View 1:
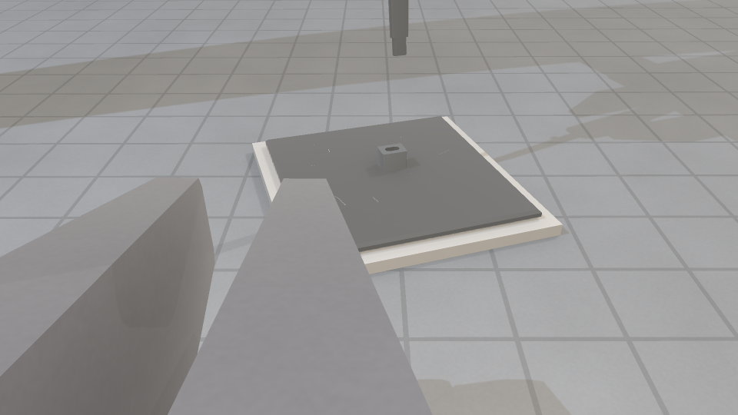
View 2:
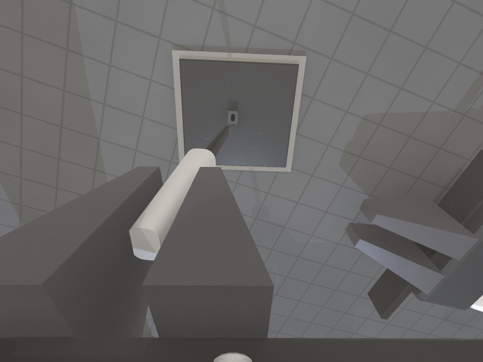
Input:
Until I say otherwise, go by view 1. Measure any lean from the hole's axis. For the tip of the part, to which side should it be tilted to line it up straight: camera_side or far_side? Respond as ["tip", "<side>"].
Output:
["tip", "far_side"]
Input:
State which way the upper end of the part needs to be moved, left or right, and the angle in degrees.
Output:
Right, 3 degrees
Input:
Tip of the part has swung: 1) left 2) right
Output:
2
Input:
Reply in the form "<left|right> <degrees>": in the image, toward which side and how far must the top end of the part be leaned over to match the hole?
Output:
right 3
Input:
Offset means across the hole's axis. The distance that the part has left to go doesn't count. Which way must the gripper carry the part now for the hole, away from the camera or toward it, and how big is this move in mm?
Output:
Toward the camera, 2.4 mm.
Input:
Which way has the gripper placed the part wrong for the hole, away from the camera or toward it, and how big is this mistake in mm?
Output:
Away from the camera, 2.4 mm.
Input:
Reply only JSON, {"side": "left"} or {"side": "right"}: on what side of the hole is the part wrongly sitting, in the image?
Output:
{"side": "right"}
